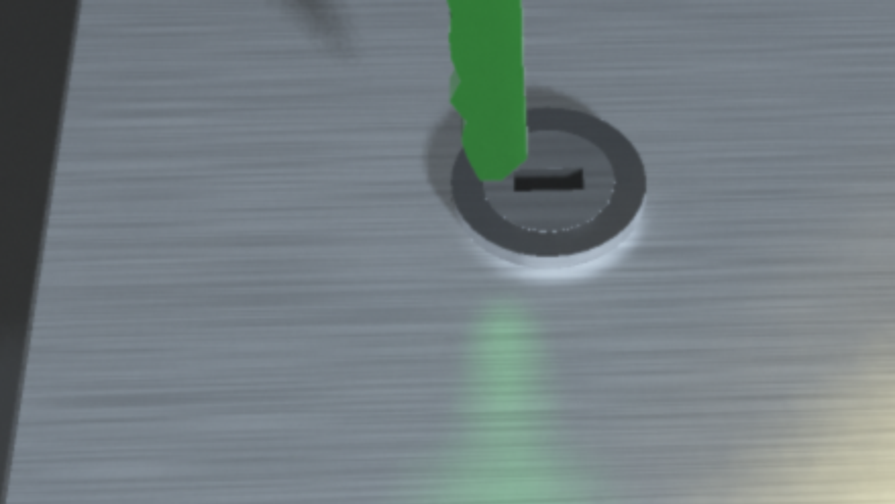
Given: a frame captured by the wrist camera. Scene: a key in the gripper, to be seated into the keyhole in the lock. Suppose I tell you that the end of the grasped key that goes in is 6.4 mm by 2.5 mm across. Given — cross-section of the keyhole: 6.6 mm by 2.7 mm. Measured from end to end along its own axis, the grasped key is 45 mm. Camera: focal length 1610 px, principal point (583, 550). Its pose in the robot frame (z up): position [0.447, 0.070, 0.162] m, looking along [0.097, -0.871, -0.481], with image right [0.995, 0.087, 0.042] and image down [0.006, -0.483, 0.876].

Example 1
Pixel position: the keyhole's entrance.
(548, 180)

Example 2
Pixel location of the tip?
(491, 168)

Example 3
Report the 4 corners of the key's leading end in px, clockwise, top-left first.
(480, 157), (502, 156), (501, 180), (480, 180)

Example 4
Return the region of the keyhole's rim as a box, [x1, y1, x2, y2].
[513, 168, 584, 192]

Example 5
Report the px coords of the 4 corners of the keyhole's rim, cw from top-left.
(513, 170), (583, 168), (584, 190), (513, 192)

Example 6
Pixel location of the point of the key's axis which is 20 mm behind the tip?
(480, 8)

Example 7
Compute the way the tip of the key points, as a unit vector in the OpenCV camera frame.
[-0.01, 0.40, 0.92]

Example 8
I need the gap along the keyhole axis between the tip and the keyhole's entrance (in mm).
7.8 mm

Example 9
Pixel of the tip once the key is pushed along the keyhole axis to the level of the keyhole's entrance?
(494, 227)

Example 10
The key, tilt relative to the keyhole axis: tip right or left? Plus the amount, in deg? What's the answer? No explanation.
right, 0.3°

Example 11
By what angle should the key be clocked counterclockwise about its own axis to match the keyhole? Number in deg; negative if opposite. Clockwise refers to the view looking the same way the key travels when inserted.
1.8

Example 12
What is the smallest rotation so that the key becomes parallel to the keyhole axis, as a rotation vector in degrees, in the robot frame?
[-5, 0, 0]

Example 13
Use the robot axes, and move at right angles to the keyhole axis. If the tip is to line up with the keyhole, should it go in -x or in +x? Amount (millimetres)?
+x, 5.2 mm

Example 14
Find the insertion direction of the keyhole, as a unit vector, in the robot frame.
[0.08, -1.00, 0.00]

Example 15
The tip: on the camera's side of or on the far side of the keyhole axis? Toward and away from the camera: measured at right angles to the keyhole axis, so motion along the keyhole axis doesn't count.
camera's side

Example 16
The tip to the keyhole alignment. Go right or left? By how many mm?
right, 5.2 mm

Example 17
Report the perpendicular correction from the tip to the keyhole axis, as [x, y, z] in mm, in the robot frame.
[5.2, 0.4, -5.5]

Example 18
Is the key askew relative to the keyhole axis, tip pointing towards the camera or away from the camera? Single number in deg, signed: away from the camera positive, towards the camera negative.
5.4

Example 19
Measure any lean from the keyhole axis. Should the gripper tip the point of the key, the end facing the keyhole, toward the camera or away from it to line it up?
Toward the camera
